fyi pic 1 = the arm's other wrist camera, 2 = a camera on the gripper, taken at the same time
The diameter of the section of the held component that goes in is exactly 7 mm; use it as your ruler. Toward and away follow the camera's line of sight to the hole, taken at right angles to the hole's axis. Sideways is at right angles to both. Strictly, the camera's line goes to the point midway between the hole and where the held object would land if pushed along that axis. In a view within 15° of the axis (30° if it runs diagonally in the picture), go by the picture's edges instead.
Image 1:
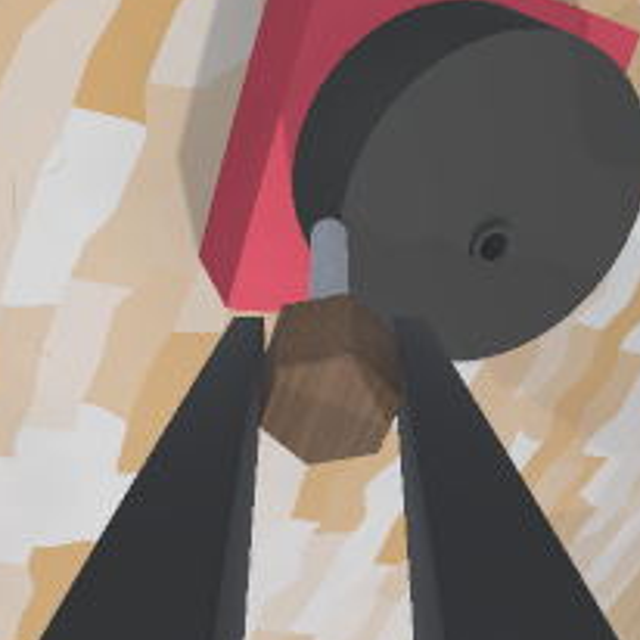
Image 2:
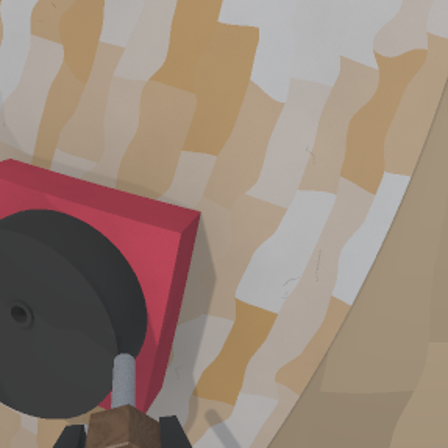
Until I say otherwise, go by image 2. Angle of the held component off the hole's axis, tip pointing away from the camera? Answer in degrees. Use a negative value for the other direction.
16
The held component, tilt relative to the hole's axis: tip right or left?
Left
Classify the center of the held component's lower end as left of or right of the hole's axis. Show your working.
Tip at [124, 362], hole at [18, 314]
Gap along the axis ≈ 3.7 mm
Pushed straight in, it lands at [128, 356]
Its miss has a component of 106.2 px right
Scale that way ≈ 2.79 px/mm
Offset = 106.2 / 2.79 = 38.1 mm
Answer: Right
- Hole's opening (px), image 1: [494, 247]
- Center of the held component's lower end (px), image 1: [328, 234]
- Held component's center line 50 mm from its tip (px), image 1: [328, 386]
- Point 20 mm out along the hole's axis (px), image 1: [542, 289]
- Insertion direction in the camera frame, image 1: [-0.37, -0.50, 0.78]
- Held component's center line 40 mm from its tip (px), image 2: [122, 433]
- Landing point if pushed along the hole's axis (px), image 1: [322, 226]
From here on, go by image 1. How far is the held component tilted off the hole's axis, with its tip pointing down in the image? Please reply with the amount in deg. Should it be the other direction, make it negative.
-15
